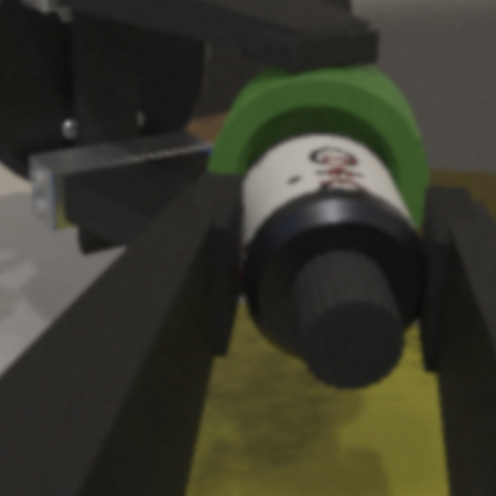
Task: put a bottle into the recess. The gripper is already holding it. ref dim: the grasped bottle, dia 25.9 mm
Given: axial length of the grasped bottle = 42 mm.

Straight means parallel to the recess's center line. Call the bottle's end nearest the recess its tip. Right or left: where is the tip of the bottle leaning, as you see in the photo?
left
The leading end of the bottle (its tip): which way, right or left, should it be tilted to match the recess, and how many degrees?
Right, 9°
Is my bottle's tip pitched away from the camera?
No.
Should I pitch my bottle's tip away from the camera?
Yes.
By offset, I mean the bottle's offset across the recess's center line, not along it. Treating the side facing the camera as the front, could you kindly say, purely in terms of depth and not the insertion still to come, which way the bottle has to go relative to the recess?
Toward the back
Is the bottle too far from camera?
No
